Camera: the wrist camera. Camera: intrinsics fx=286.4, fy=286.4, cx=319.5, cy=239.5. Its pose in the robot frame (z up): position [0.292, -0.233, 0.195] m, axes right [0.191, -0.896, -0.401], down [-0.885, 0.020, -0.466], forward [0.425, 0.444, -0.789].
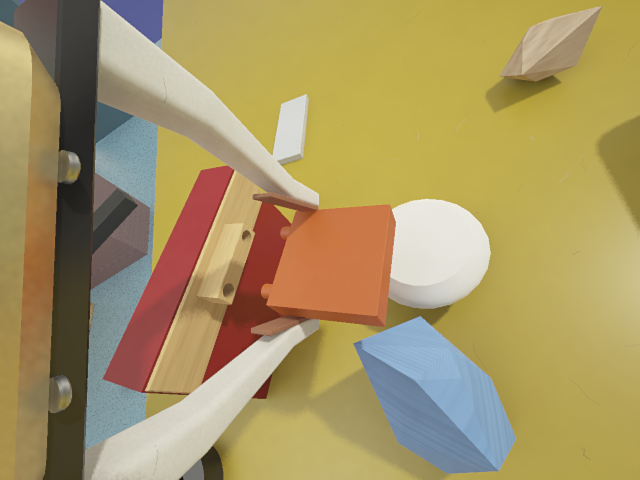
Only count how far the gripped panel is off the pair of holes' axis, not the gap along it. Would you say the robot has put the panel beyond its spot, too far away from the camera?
No
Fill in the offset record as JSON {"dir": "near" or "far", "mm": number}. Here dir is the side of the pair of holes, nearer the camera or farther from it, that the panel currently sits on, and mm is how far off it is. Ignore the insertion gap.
{"dir": "near", "mm": 3.6}
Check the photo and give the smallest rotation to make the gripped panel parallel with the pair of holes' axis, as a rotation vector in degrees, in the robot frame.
[0, 0, 0]
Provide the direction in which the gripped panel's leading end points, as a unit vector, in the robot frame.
[0.00, 1.00, 0.00]
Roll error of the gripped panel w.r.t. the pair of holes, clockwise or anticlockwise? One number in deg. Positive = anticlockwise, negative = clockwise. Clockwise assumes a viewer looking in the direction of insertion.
-3.3
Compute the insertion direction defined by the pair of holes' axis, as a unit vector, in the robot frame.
[0.00, 1.00, 0.00]
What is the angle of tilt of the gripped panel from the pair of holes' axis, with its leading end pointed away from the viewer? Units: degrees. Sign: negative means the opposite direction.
0.0
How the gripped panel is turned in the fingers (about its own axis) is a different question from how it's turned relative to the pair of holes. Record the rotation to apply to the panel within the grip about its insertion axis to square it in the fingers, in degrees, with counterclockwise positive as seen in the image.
+28.8°
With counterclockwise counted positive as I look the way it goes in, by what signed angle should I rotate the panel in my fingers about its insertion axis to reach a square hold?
28.8°
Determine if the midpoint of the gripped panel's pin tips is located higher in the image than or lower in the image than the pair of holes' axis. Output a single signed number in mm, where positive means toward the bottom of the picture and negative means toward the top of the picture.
-1.4
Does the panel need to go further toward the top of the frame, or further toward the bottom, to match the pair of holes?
Further toward the bottom
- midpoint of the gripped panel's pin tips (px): (274, 260)
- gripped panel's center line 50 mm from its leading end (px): (374, 262)
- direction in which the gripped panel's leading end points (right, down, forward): [-0.90, 0.02, 0.44]
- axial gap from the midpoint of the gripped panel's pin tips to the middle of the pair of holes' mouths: 26.5 mm
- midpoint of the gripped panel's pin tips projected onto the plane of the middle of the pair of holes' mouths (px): (233, 260)
